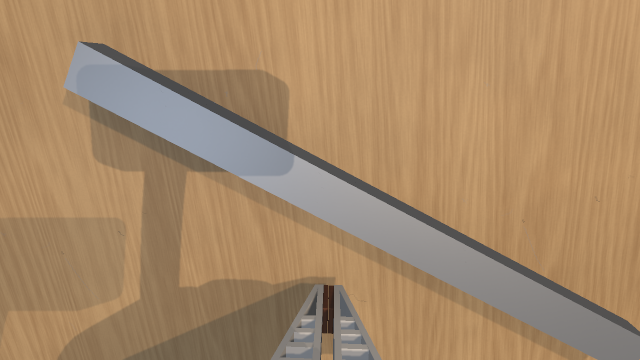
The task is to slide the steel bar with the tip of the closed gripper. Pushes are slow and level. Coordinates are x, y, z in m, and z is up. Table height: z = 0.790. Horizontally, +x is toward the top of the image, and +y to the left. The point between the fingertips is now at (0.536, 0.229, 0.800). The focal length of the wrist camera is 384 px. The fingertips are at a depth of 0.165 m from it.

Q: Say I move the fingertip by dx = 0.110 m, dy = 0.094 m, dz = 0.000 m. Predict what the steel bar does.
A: It slides, and turns clockwise by about 10° (seen from above).

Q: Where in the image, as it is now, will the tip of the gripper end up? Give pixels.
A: (67, 22)
